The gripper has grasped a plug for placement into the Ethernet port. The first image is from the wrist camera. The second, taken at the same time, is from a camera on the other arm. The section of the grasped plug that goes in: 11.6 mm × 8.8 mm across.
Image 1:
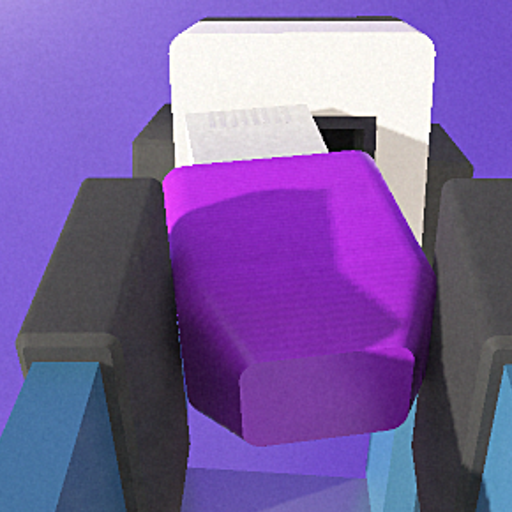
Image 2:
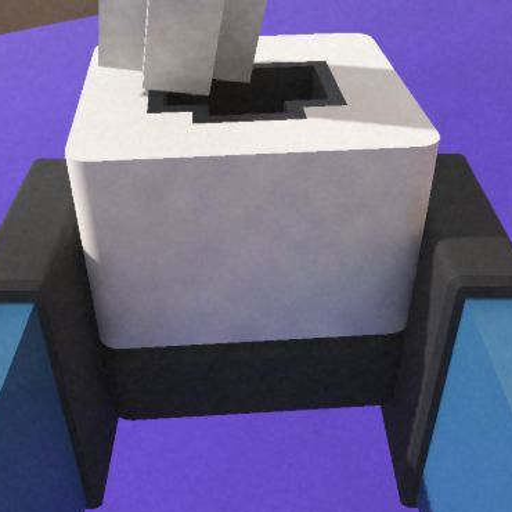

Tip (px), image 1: [246, 140]
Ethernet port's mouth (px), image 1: [301, 166]
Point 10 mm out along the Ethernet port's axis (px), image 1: [301, 190]
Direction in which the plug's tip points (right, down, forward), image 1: [-0.17, -0.66, 0.73]
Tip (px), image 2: [174, 53]
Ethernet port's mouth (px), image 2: [242, 85]
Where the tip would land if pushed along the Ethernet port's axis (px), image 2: [175, 75]
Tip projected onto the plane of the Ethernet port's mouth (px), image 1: [247, 137]

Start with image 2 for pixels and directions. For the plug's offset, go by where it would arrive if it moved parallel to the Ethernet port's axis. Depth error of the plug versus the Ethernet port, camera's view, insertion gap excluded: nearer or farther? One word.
farther

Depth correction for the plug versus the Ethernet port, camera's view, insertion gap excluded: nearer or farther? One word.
nearer

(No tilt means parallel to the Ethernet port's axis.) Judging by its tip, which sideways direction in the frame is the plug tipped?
Left

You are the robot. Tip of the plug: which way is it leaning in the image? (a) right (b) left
b

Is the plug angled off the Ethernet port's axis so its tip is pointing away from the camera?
Yes

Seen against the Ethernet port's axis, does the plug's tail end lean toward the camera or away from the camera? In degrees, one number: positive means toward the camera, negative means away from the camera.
14

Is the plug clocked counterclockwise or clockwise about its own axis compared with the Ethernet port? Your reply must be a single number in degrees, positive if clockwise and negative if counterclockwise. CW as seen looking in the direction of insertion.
-2
